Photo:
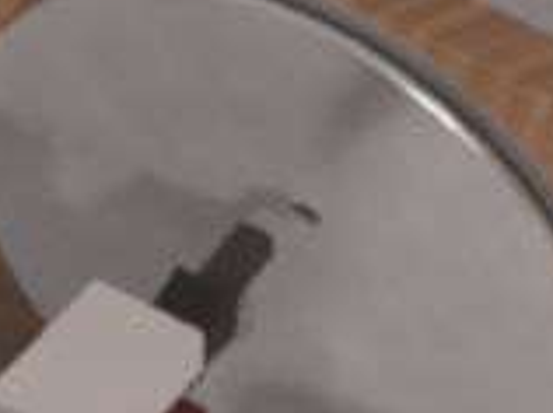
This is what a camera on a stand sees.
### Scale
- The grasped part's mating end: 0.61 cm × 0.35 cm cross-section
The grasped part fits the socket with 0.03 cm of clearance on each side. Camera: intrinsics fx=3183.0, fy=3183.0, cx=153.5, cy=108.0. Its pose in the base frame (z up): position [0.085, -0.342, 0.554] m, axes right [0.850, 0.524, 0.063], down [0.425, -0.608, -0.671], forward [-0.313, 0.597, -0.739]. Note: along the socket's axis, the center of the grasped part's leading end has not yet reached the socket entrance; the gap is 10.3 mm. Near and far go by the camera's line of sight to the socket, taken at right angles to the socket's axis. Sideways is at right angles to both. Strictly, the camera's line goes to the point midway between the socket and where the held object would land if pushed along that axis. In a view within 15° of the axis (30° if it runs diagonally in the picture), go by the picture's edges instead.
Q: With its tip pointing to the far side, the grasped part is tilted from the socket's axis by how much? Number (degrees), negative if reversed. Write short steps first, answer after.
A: If it were straight, the grasped part would be seen about 54° from end-on
It's seen about 54° from end-on
Its tail end leans 54 - 54 = 0°
Answer: 0
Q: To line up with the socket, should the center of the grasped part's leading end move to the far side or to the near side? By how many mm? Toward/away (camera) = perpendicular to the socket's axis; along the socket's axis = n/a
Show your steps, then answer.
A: Tip at (272, 218), socket at (305, 213)
Gap along the axis ≈ 10.3 mm
Pushed straight in, it lands at (299, 184)
Its miss has a component of 19.5 px to the near side
Scale that way ≈ 3.19 px/mm
Offset = 19.5 / 3.19 = 6.1 mm
Answer: Far side, 6.1 mm
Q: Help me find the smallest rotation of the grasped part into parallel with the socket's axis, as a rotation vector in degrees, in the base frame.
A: [0, 0, 0]
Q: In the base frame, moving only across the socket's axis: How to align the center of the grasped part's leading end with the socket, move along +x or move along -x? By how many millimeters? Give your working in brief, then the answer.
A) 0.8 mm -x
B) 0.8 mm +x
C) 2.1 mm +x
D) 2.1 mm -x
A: Move right ≈ 4.4 mm, along [0.94, 0.00, -0.33]
Move to the far side ≈ 6.1 mm, along [-0.33, 0.00, -0.94]
x: 4.4 × 0.94 + 6.1 × -0.33 = 2.1 mm
Answer: C
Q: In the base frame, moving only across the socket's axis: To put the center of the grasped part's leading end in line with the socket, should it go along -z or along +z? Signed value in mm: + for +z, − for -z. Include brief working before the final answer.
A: Move right ≈ 4.4 mm, along [0.94, 0.00, -0.33]
Move to the far side ≈ 6.1 mm, along [-0.33, 0.00, -0.94]
z: 4.4 × -0.33 + 6.1 × -0.94 = -7.2 mm
Answer: -7.2
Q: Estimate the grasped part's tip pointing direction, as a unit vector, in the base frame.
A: [0.00, 1.00, 0.00]
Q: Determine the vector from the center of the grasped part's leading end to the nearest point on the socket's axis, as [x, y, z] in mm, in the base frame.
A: [2.2, 0.0, -7.2]
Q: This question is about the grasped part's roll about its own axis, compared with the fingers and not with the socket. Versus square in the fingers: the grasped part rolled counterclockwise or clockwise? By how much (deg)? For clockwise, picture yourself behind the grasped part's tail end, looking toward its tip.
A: Unclear from this view: probably between 12 deg clockwise and 30 deg counterclockwise. I'd look again from closer, or from another side.
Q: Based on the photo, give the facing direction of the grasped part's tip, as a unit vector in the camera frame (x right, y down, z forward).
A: [0.52, -0.61, 0.60]
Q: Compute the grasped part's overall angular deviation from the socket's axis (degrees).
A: 0 deg
